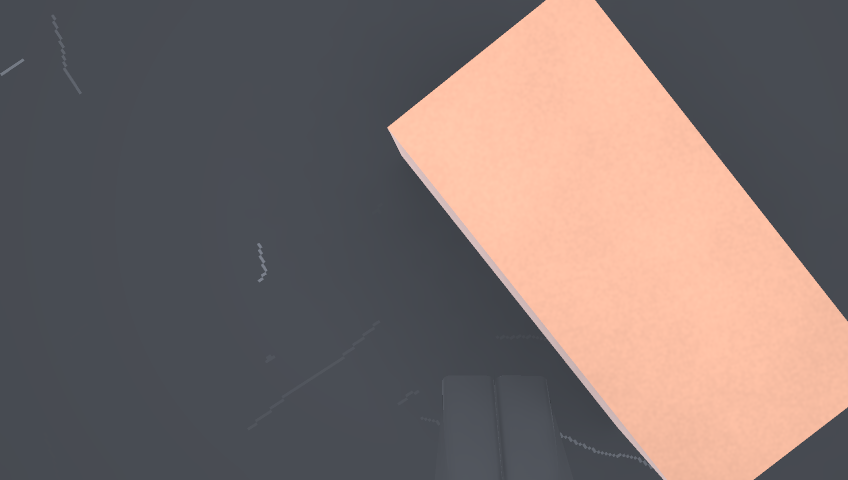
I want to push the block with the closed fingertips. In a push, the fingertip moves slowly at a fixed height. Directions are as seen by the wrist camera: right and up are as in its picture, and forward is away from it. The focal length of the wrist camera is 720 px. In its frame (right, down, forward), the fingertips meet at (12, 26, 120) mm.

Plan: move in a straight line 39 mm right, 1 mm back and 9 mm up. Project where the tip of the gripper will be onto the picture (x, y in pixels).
(727, 346)

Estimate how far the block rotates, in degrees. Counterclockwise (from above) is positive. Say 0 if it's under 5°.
36

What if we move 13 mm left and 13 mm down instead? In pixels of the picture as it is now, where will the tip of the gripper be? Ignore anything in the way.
(415, 473)

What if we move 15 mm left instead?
(405, 398)

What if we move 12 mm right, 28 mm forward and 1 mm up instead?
(536, 360)

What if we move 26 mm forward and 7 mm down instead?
(480, 404)
